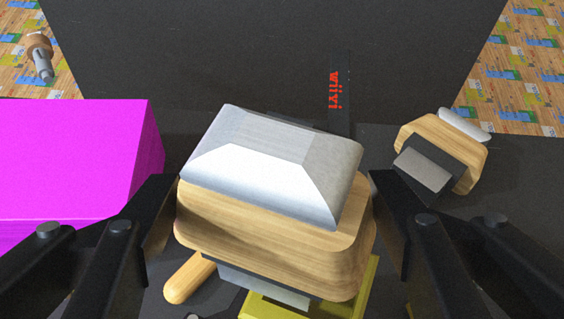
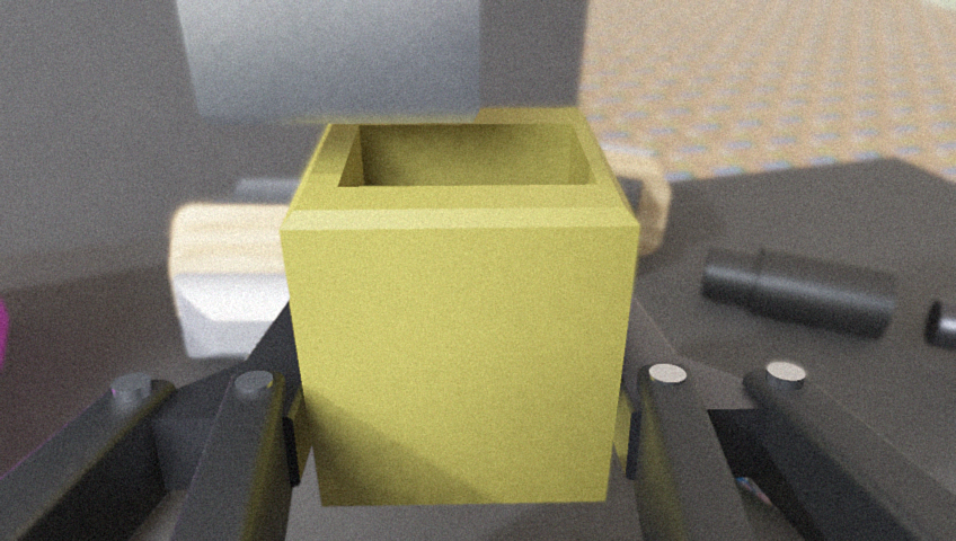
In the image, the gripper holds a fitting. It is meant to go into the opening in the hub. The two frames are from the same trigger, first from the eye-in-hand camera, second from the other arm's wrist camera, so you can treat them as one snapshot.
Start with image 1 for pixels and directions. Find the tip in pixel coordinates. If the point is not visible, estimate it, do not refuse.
[275, 266]
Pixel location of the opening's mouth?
[314, 286]
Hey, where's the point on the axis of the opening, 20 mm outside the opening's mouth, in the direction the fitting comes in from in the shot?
[318, 264]
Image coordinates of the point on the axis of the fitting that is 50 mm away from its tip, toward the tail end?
[274, 190]
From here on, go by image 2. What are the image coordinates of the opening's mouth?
[466, 151]
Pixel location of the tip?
[352, 96]
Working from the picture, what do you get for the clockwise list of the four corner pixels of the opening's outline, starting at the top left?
[359, 125], [571, 123], [598, 184], [337, 187]
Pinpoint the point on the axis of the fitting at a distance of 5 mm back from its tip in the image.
[349, 57]
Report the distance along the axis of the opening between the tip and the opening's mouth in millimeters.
8.3 mm
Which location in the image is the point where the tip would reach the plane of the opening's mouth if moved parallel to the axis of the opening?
[358, 156]
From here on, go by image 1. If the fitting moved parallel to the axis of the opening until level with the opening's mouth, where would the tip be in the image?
[275, 275]
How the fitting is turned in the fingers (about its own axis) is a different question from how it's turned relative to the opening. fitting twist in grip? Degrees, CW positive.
+23°
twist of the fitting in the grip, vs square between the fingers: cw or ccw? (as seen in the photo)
cw
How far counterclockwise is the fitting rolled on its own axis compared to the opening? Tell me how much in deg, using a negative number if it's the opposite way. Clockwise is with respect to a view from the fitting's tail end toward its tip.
0
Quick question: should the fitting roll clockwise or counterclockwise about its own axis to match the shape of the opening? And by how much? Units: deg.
0°
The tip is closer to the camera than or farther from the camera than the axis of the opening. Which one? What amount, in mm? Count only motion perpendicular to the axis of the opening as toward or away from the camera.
Farther, 2.7 mm
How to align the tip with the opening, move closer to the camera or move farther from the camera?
Closer
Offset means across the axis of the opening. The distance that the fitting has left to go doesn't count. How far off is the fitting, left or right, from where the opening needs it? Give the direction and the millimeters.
14.5 mm left
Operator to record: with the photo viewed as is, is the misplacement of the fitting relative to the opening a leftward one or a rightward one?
Leftward
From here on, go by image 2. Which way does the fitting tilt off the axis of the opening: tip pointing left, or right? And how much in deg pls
0°
